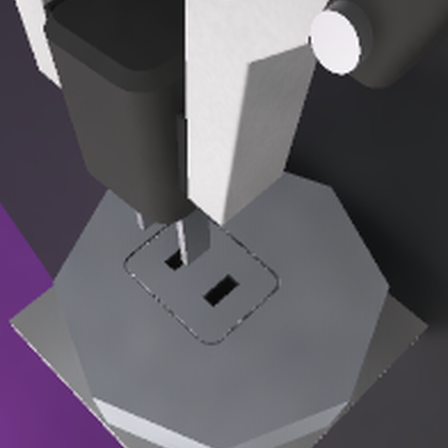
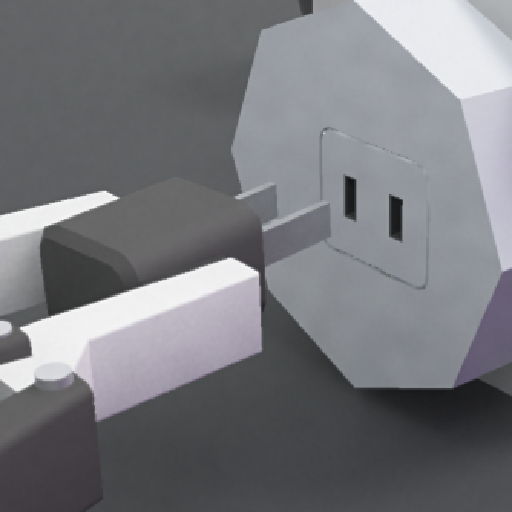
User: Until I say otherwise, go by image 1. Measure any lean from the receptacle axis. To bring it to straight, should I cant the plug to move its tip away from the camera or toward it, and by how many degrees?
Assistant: Tip away from the camera, 7°

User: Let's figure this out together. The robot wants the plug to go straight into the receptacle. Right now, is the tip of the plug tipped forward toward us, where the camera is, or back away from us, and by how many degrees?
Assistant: Forward toward us, 7 degrees.

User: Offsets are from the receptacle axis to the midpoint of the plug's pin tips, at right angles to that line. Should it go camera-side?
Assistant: No.

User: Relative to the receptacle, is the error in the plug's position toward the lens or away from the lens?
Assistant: Toward the lens

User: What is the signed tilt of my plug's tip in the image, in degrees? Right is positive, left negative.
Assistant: 3°

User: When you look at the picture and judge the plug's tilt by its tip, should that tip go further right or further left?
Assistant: The tip should go further left.

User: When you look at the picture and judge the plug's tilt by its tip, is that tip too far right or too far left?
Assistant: The tip is too far right.

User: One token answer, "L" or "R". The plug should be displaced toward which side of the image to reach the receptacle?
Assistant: R

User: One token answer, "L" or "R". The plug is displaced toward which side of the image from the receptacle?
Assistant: L

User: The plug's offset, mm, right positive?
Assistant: -5 mm
